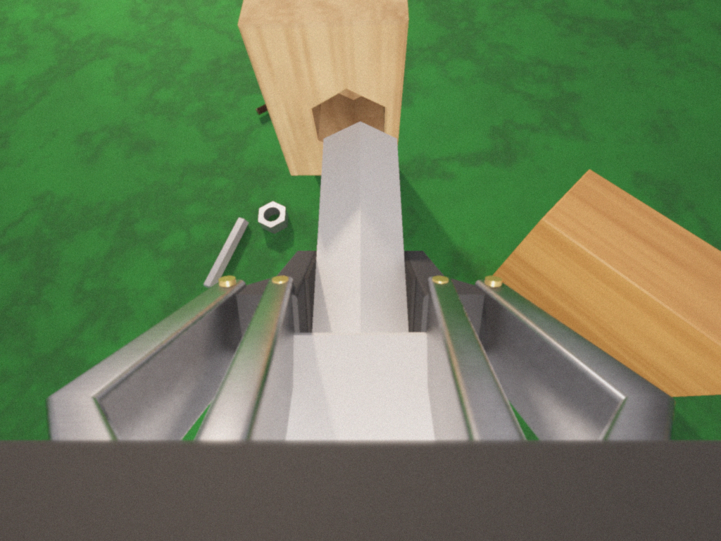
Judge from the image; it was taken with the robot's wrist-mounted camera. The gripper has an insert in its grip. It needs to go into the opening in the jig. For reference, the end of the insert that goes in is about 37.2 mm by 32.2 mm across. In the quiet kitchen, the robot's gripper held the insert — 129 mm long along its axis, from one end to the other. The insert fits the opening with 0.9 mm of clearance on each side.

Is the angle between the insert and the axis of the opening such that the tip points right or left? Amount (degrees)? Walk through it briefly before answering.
Tip at [360, 154]
50 mm back along its center line: [360, 249]
If it were straight, that would be at [358, 251]
The difference has a component of 1.6 px right
At about 2.47 px/mm, that's 1.6 / 2.47 = 0.6 mm
Its back end leans asin(0.6 / 50) = 1° that way, so its tip points left
So: left, 1°
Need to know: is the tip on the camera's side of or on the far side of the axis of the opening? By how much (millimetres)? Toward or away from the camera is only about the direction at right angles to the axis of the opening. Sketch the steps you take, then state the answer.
Tip at [360, 154], opening at [349, 126]
Gap along the axis ≈ 17.8 mm
Pushed straight in, it lands at [360, 125]
Its miss has a component of 1.5 px towards the camera
Scale that way ≈ 1.61 px/mm
Offset = 1.5 / 1.61 = 0.9 mm
So: camera's side, 0.9 mm
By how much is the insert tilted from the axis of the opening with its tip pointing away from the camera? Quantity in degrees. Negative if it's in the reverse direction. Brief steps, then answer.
If it were straight, the insert would be seen about 48° from end-on
It's seen about 47° from end-on
Its back end leans 48 - 47 = 1° towards the camera, so its tip points away from the camera
So: 1
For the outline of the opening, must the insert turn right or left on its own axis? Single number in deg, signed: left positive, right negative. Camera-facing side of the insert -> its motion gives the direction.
2
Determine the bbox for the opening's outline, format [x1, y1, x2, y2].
[312, 93, 385, 153]
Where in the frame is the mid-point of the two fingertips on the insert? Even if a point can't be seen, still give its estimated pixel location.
[360, 274]
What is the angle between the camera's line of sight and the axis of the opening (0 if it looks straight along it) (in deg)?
44°
